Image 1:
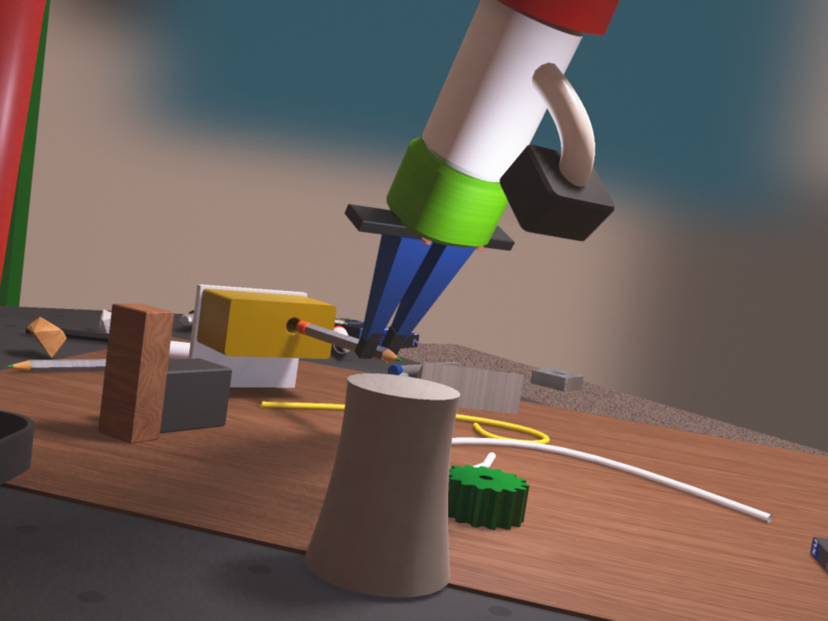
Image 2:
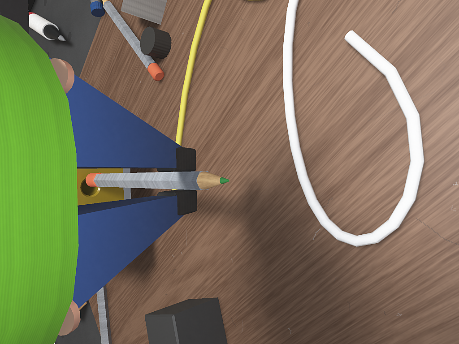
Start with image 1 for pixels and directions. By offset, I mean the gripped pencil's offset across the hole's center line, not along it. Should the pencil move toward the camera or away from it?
toward
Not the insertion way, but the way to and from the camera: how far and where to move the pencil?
4 mm closer to the camera
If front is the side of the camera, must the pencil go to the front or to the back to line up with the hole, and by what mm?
To the front, 4 mm.
